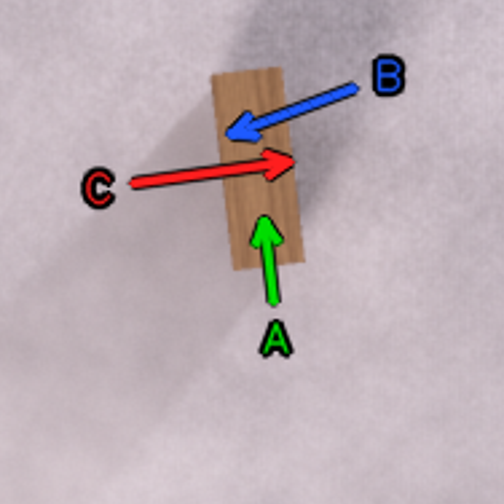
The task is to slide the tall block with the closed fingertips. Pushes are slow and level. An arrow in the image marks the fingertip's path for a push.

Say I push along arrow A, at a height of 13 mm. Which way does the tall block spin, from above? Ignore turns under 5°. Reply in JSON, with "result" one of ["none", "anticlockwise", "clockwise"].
{"result": "none"}
